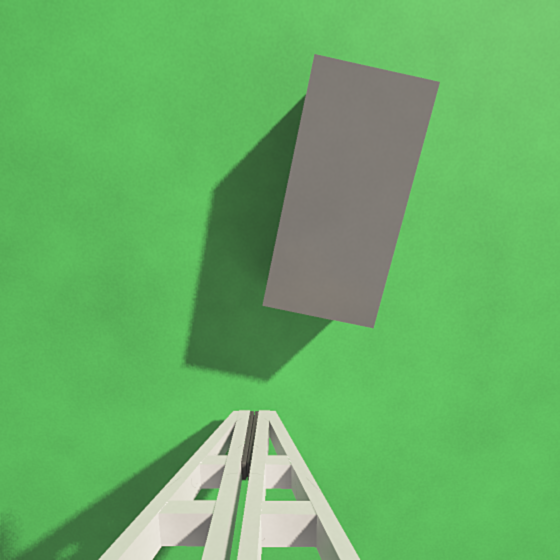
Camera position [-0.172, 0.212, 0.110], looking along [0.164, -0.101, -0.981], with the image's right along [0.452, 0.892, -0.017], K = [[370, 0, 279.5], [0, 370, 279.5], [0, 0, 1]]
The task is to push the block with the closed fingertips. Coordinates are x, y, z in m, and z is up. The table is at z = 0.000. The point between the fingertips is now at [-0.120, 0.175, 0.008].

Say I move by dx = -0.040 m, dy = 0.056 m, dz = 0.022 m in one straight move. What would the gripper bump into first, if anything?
The block

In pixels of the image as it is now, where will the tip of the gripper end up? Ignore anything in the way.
[392, 217]

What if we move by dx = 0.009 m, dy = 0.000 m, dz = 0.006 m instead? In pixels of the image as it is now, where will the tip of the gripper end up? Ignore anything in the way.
[267, 455]

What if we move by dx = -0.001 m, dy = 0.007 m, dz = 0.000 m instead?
[274, 406]
